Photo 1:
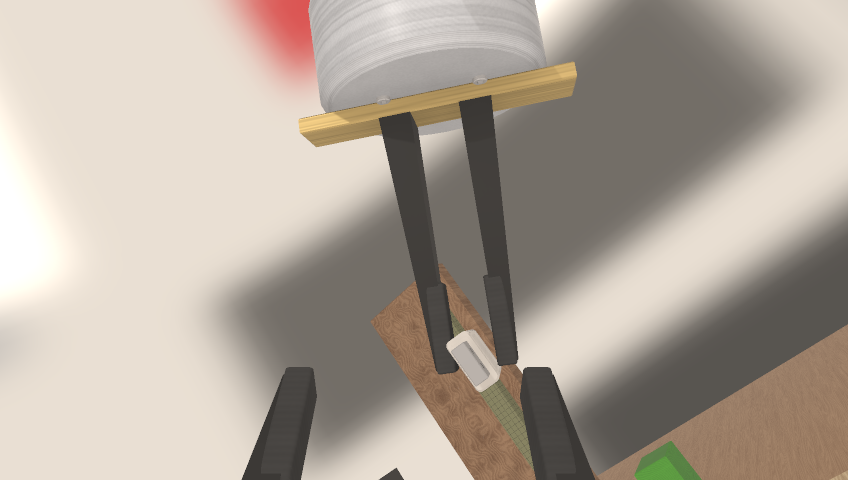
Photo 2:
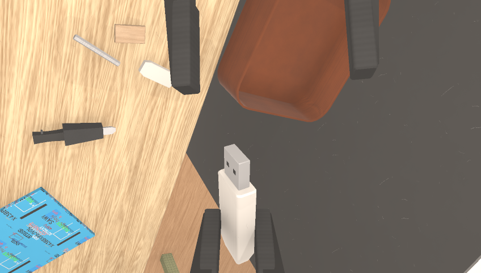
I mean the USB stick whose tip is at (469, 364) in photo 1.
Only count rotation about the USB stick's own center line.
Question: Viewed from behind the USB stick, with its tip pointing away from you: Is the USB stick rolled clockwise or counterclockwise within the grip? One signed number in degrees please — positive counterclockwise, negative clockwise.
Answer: -27

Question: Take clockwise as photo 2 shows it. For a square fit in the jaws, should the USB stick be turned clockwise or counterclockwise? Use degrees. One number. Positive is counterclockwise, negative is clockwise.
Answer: -27
